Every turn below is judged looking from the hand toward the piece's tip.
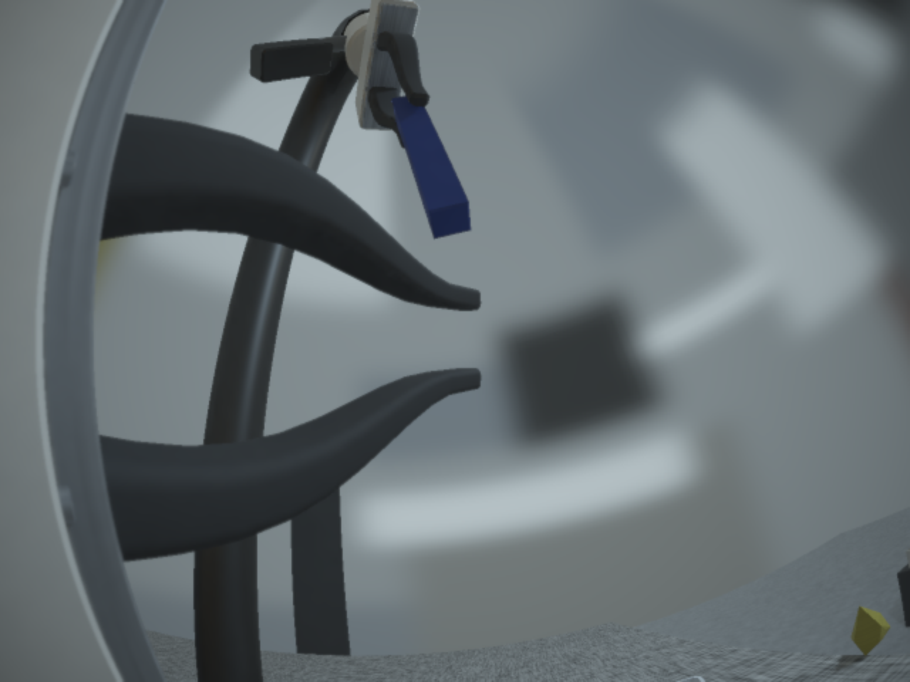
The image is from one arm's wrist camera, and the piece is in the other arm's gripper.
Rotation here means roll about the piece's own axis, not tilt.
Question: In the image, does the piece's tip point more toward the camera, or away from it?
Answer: Toward

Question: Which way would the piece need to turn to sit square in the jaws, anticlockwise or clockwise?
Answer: Anticlockwise
